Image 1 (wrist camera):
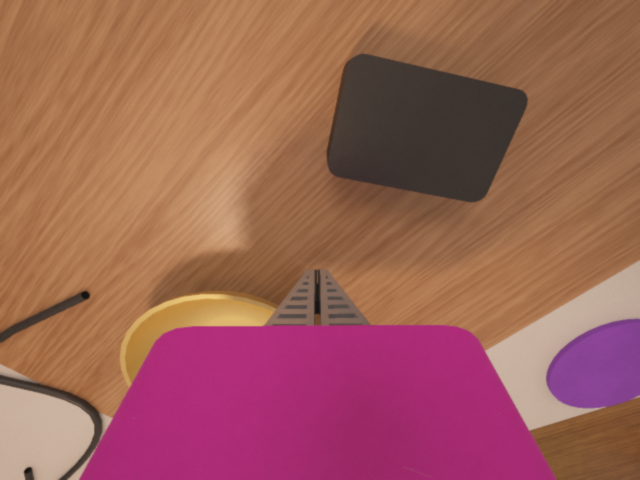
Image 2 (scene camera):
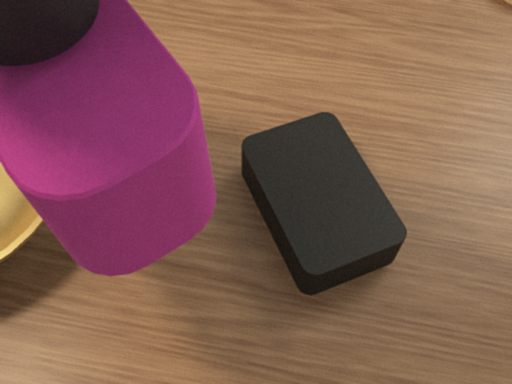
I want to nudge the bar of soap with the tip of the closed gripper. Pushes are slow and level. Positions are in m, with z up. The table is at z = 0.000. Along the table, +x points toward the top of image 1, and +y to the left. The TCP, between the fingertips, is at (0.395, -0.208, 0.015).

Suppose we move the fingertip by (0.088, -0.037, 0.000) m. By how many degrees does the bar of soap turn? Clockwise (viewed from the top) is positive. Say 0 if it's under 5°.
24

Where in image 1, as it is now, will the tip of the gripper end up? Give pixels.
(395, 118)

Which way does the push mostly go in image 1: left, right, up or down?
up
